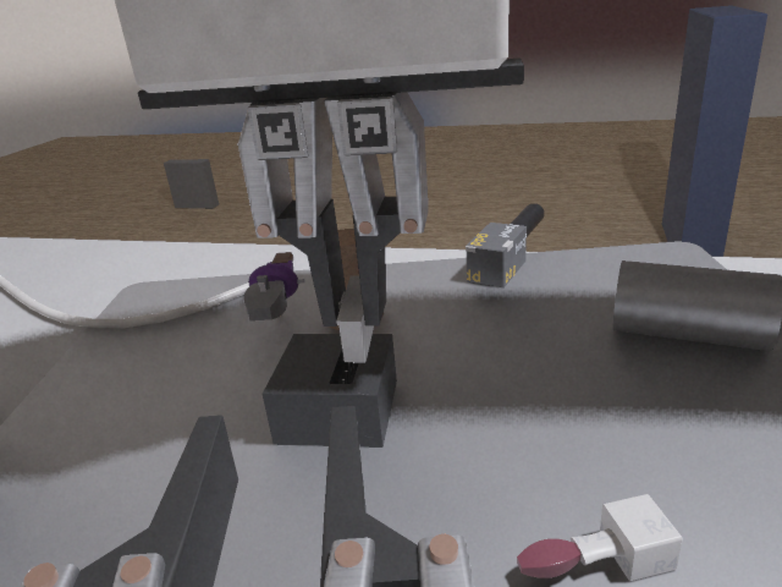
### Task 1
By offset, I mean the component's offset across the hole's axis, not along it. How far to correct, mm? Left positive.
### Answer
6 mm

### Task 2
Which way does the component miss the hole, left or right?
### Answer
right

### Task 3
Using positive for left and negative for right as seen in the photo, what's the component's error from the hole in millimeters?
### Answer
-6 mm

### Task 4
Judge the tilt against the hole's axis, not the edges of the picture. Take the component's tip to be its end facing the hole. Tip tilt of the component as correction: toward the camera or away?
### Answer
As correction, the tip should be tilted 9° toward the camera.

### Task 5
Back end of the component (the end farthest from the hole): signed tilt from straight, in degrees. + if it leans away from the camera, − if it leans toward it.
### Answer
-9°

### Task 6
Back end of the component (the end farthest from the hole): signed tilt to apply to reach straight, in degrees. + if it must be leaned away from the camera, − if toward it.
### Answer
9°
